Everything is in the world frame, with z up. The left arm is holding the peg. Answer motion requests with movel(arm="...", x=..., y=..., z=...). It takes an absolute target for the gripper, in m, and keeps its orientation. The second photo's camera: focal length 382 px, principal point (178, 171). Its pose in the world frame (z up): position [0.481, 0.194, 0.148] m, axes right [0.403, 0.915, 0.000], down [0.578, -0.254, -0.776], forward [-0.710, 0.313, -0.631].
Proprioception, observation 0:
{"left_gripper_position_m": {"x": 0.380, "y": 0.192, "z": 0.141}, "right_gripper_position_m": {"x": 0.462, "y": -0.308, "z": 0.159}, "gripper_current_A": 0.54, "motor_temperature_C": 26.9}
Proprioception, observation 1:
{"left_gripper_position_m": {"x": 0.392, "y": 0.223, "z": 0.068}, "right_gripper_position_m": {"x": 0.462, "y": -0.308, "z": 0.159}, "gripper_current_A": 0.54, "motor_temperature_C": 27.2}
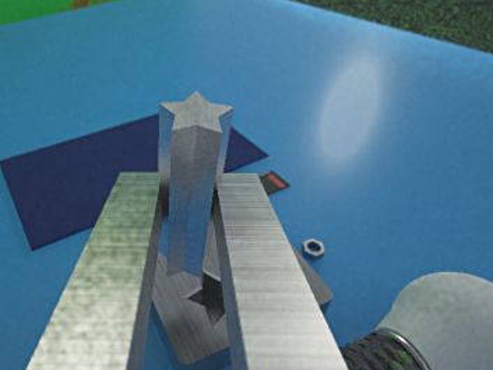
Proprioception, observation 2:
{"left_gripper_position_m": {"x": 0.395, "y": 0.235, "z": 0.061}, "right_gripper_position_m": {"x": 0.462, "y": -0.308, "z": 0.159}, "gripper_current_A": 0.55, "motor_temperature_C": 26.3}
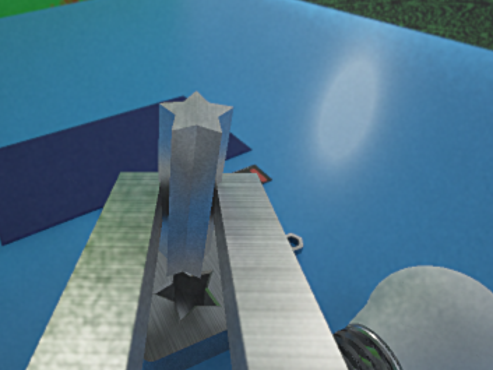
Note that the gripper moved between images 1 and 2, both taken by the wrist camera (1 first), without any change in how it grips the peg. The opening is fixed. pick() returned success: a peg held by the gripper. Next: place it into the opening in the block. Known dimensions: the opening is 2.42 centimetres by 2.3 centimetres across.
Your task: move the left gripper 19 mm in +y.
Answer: movel(arm="left", x=0.395, y=0.254, z=0.061)
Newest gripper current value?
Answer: 0.55 A
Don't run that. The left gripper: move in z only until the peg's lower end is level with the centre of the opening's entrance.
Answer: movel(arm="left", x=0.395, y=0.235, z=0.042)
